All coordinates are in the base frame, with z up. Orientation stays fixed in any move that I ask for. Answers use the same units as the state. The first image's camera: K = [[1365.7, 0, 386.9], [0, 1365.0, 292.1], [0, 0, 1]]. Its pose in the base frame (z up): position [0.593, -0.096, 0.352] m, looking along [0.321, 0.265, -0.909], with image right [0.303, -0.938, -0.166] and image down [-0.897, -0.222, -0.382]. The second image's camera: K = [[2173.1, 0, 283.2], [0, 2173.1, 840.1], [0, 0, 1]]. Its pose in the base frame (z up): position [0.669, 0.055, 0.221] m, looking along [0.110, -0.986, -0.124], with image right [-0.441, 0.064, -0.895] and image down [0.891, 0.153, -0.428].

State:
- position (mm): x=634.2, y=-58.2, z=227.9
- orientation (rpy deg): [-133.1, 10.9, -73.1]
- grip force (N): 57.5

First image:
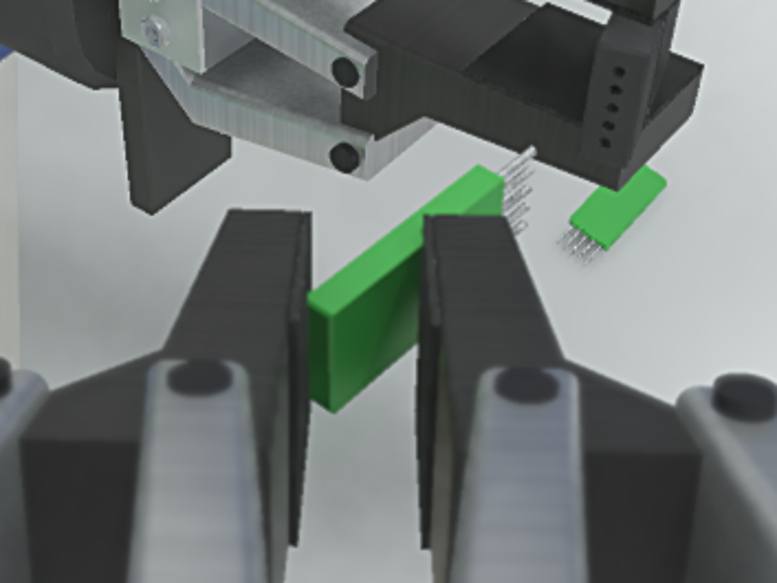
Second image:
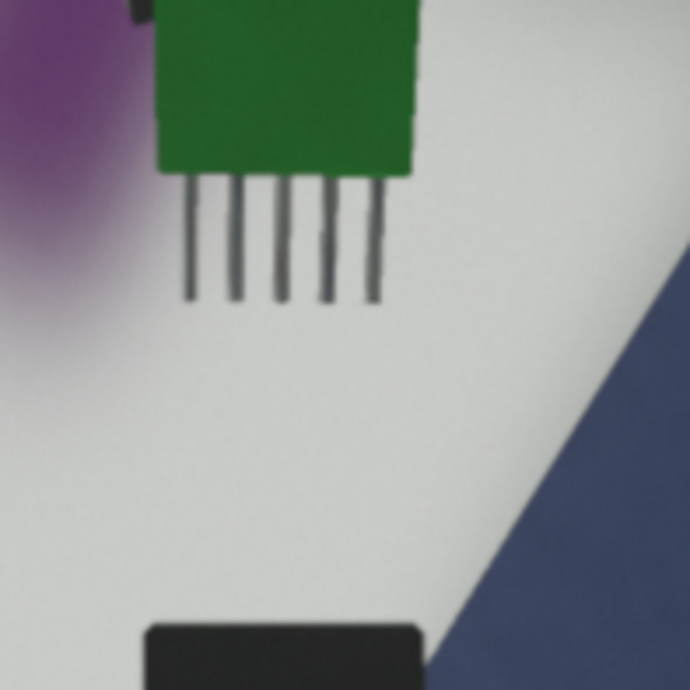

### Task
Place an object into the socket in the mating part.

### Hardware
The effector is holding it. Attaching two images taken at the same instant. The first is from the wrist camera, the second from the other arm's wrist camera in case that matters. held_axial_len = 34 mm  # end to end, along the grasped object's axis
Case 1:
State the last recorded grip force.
57.5 N
